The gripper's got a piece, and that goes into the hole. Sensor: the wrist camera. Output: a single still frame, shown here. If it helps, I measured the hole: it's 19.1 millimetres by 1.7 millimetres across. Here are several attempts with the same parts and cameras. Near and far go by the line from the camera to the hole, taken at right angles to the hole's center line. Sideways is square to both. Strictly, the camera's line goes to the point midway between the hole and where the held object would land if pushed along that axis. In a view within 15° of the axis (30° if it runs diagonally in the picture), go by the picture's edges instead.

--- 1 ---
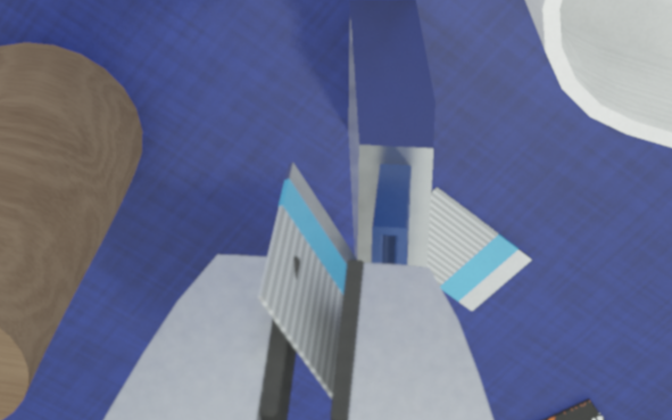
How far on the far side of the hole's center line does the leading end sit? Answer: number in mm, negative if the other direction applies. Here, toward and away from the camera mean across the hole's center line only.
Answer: -12.3
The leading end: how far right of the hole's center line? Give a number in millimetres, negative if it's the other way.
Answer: -9.7
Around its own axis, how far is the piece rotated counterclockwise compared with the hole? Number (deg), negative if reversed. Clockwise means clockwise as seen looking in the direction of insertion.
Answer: 30
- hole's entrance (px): (387, 293)

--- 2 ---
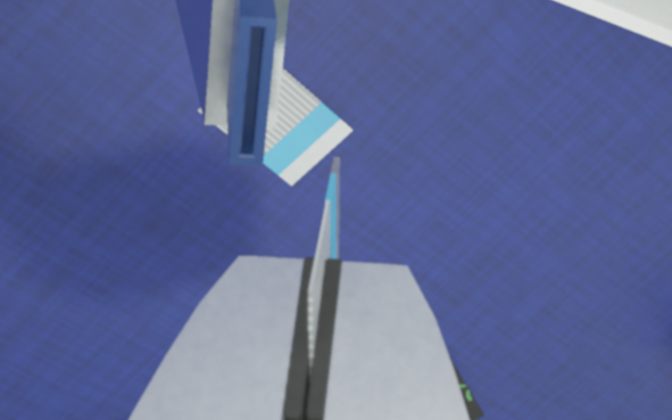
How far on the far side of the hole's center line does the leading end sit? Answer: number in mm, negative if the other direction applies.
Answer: 14.0
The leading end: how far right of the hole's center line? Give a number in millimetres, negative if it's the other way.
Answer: 8.8
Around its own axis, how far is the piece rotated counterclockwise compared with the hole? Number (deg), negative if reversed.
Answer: 7
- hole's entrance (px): (252, 94)

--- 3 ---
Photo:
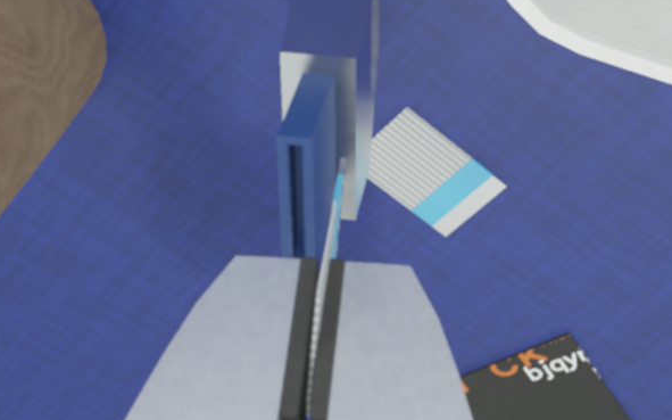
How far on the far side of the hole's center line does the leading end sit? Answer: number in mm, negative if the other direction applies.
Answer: -1.9
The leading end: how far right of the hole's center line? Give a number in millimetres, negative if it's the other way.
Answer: 5.6
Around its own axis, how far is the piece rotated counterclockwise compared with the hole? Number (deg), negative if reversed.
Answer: -5
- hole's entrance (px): (296, 205)

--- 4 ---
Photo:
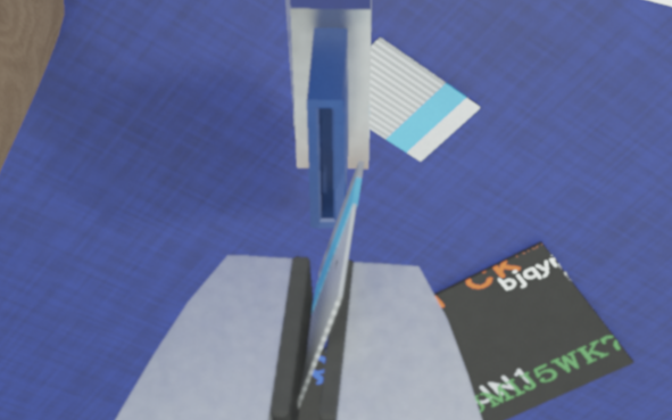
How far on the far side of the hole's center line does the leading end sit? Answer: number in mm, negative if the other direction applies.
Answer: 5.1
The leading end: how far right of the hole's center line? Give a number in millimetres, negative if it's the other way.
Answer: 2.3
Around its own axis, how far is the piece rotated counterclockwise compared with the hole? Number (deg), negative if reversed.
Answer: -16
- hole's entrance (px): (326, 167)

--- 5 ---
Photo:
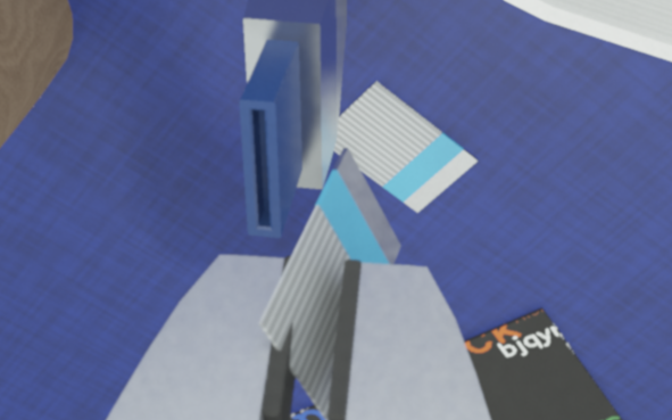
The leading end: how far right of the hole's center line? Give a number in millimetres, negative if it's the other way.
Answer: 15.1
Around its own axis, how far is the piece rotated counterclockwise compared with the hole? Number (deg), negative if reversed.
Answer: 22
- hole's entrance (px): (261, 171)

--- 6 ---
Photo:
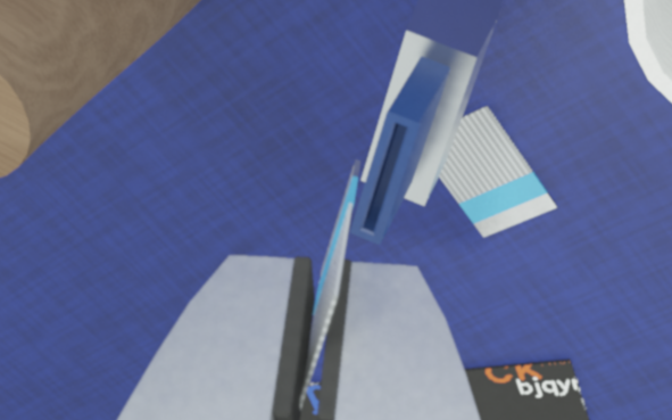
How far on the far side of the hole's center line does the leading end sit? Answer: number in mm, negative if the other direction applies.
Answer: 1.3
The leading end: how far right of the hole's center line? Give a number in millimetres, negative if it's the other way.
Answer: -2.6
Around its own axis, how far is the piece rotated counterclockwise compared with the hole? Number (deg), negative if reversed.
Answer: 0
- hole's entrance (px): (383, 180)

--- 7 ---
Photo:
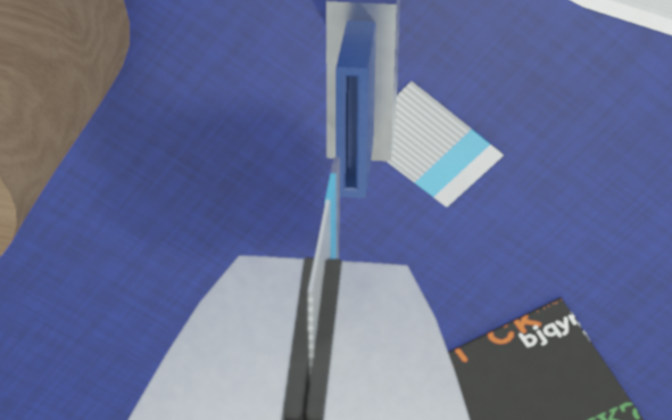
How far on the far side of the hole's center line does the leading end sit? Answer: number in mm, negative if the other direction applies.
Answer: 0.0
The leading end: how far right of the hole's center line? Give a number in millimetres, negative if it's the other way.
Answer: 0.0
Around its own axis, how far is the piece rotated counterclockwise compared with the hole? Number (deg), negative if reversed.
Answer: 0
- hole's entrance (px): (351, 134)

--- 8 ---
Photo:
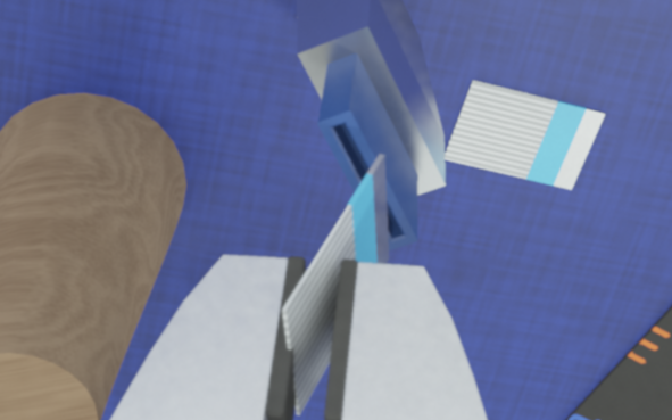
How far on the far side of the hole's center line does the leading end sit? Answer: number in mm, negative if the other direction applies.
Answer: 1.5
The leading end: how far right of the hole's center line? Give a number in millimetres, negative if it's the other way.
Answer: 2.2
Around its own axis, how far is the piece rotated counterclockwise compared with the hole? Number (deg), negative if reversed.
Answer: -23
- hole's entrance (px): (369, 183)
